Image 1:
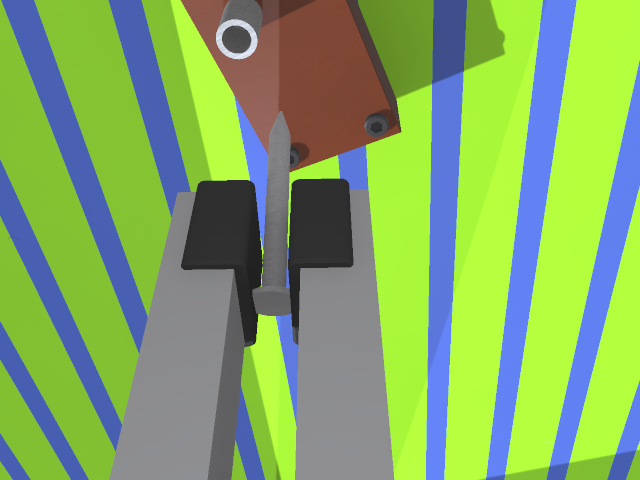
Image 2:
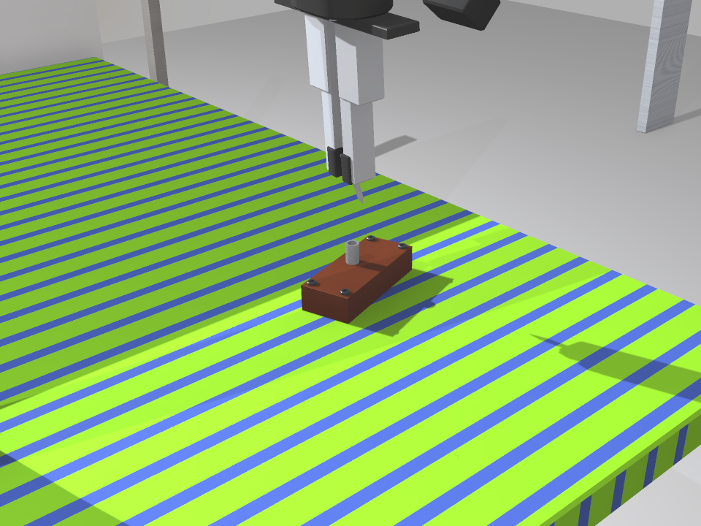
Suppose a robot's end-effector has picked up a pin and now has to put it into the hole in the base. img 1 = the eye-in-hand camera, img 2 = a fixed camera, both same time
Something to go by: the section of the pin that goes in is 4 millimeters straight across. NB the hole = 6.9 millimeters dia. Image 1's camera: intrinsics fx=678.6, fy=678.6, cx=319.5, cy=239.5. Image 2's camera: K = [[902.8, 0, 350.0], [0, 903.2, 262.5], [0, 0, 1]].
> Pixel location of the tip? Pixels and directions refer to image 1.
(280, 112)
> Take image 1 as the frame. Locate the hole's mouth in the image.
(236, 39)
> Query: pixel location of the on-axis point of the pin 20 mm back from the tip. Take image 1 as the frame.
(277, 195)
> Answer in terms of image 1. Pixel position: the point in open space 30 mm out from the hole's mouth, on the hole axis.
(220, 101)
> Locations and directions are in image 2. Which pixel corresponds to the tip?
(362, 203)
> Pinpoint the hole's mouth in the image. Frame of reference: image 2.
(352, 242)
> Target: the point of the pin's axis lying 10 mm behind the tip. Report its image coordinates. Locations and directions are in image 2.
(358, 191)
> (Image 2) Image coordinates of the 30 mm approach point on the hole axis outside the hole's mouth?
(351, 204)
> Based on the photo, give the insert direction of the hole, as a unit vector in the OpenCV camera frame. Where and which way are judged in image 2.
[0.01, 0.89, 0.46]
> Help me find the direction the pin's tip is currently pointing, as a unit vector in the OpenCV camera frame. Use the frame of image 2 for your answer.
[0.26, 0.75, 0.60]
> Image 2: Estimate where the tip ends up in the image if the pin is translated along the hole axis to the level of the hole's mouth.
(362, 249)
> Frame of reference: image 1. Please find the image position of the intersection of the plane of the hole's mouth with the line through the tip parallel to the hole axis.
(289, 38)
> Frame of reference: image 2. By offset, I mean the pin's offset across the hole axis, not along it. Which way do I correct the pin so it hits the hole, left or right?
left
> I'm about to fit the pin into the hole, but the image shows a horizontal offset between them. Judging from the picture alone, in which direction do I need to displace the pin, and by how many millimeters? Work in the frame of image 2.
Left, 7 mm.
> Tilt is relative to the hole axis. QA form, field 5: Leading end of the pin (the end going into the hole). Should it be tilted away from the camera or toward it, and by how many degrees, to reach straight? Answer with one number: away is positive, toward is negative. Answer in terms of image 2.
-11°
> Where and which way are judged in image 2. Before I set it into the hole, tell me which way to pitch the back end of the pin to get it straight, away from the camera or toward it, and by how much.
Away from the camera by 11°
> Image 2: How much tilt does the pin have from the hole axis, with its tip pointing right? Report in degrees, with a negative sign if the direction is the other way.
14
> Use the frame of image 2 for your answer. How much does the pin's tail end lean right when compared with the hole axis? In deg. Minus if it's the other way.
-14
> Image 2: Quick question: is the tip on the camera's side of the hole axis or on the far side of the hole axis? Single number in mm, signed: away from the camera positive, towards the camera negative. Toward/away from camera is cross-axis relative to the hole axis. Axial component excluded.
-10
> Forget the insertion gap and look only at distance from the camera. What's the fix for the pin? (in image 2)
Move it away from the camera.
